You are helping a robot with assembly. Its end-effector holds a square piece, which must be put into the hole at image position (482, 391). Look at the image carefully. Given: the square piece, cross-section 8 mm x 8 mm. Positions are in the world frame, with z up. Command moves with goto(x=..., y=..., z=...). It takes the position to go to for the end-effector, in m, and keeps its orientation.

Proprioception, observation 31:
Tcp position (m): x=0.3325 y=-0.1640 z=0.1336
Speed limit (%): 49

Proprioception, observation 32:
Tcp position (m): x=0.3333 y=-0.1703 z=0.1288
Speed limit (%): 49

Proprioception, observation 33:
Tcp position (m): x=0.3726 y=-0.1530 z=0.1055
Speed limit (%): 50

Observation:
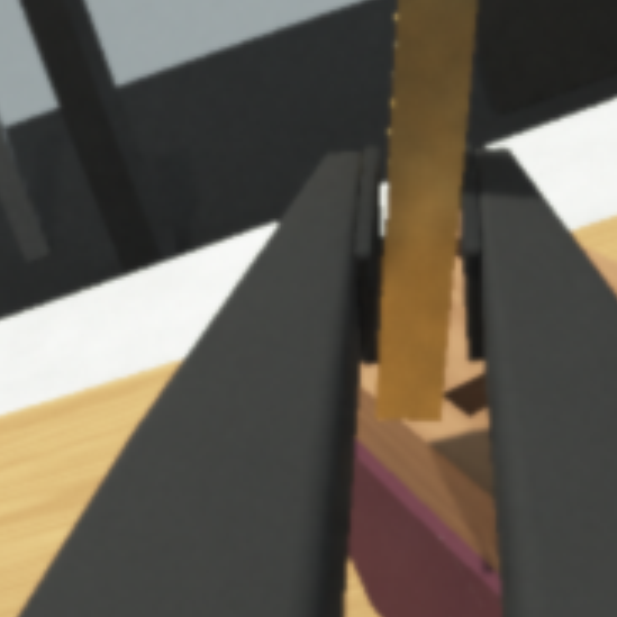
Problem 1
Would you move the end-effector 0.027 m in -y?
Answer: goto(x=0.3726, y=-0.1800, z=0.1055)

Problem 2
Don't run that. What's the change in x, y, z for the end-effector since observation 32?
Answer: x=0.0393 y=0.0173 z=-0.0233

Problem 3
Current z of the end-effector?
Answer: 0.1055

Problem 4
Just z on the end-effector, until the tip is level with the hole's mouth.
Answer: goto(x=0.3726, y=-0.1530, z=0.0971)
